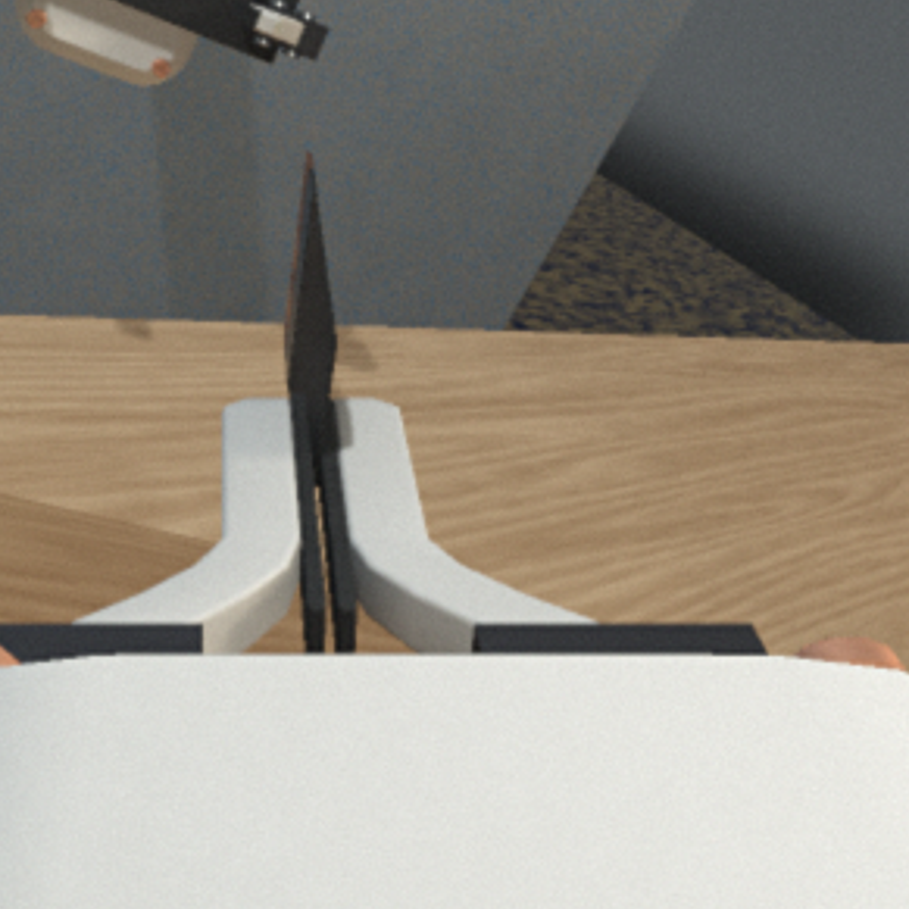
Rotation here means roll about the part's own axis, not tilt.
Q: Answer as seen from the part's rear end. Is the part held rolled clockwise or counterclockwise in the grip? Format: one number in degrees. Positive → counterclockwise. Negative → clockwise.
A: -5

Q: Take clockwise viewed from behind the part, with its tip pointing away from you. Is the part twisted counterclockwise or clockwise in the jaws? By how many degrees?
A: 5° clockwise

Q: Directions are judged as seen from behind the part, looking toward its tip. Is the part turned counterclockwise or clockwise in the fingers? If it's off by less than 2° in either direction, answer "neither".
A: Clockwise

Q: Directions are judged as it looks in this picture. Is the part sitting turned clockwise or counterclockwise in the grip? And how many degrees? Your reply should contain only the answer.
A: 5° clockwise
